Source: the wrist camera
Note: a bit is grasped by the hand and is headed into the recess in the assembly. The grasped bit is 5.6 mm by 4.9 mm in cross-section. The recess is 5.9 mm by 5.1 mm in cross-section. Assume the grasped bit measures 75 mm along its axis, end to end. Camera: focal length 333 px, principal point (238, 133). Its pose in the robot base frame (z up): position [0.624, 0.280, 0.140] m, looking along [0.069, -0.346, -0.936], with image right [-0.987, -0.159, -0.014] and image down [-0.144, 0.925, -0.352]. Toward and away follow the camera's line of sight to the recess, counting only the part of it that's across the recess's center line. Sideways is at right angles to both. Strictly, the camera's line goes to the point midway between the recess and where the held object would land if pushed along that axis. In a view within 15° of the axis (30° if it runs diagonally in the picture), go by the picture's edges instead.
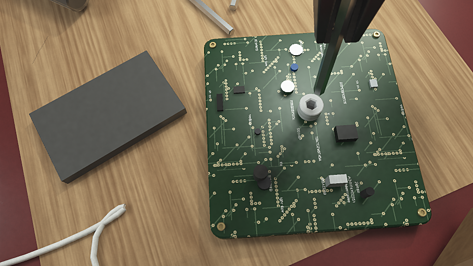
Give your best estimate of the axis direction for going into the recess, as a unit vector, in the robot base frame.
[0.00, 0.00, -1.00]

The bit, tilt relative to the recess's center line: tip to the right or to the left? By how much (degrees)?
right, 3 deg

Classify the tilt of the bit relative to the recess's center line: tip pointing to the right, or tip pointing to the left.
right

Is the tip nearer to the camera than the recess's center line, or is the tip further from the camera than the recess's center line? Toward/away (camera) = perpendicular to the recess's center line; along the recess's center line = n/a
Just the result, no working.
further

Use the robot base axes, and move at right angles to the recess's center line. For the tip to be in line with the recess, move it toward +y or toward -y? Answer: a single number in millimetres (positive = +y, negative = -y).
+2.6

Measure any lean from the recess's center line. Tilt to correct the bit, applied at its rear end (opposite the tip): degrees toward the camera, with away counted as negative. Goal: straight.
-2°

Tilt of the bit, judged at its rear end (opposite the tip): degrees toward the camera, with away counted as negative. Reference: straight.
2°

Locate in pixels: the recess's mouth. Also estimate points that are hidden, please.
(311, 104)

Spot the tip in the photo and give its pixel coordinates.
(318, 91)

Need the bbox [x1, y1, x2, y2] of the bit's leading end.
[313, 86, 323, 95]

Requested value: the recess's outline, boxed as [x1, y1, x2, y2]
[306, 99, 316, 109]

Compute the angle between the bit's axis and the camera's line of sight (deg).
29 deg

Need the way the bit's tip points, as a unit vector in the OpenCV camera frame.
[0.08, 0.35, 0.93]

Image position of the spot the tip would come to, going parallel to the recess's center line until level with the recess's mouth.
(314, 100)

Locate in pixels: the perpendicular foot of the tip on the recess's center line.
(315, 95)

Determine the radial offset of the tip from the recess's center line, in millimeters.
2.9 mm
